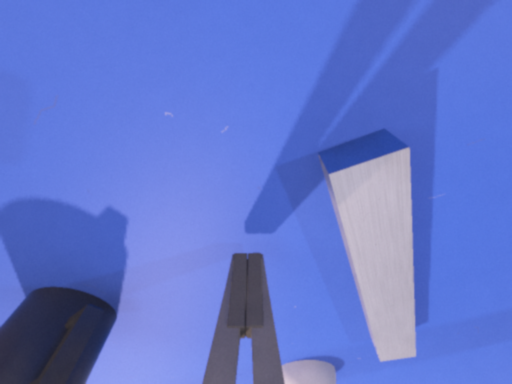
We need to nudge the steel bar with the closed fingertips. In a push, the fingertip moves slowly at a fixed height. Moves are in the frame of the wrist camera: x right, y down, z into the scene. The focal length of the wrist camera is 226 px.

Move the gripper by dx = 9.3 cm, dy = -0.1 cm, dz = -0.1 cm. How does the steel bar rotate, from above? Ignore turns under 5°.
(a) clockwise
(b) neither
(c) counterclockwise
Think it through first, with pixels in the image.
The push goes from (247, 258) to (400, 257).
In the image, it goes mostly right.
The center of mass is at (381, 285).
The push's line passes above the center of mass.
Pushing right, above the center of mass, turns it clockwise.
Answer: a

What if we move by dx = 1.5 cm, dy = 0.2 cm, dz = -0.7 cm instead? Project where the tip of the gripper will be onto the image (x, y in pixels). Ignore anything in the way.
(273, 265)
